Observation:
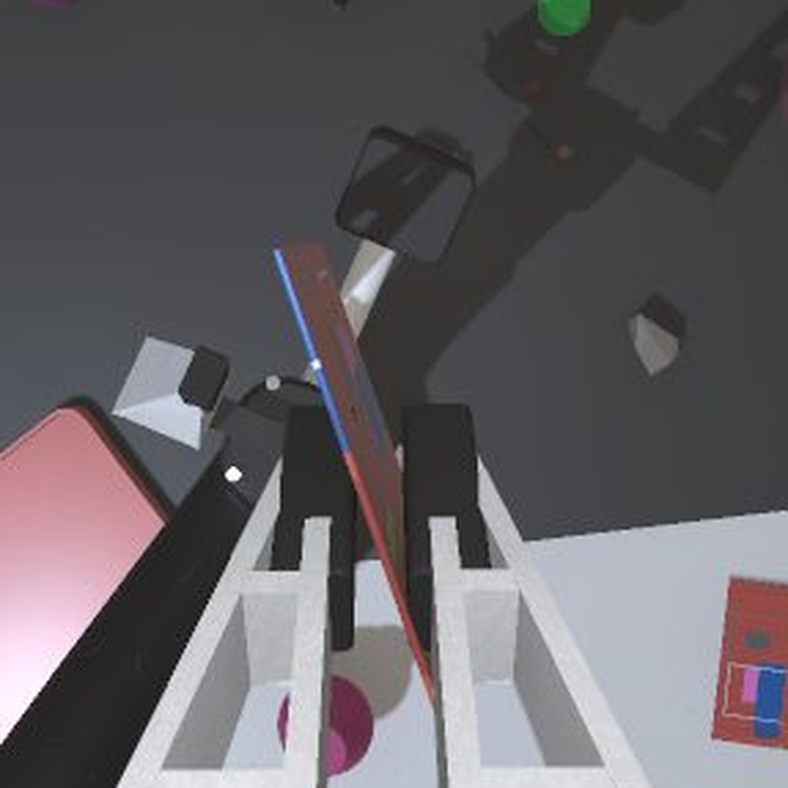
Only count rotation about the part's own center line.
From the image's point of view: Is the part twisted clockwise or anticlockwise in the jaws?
anticlockwise
